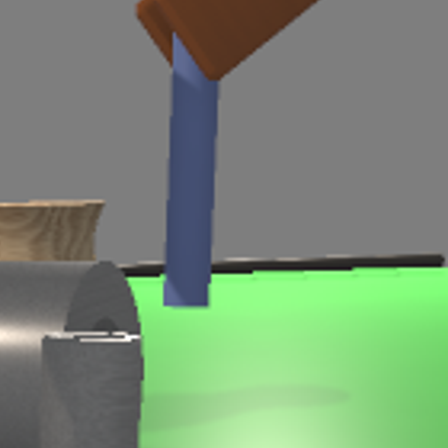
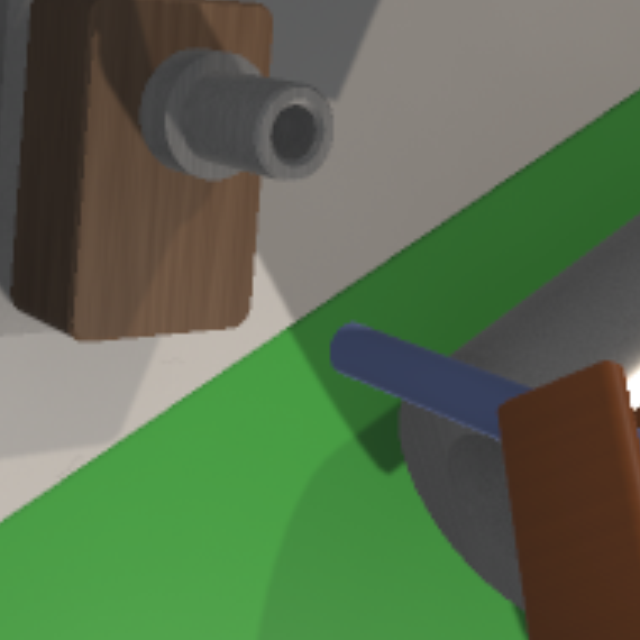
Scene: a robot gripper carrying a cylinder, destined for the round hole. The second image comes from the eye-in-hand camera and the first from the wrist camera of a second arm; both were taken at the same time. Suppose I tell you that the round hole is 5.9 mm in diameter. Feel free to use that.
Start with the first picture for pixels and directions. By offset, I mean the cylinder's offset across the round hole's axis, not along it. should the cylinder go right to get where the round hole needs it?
no
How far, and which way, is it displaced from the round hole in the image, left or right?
10.4 mm right
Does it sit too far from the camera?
Yes.
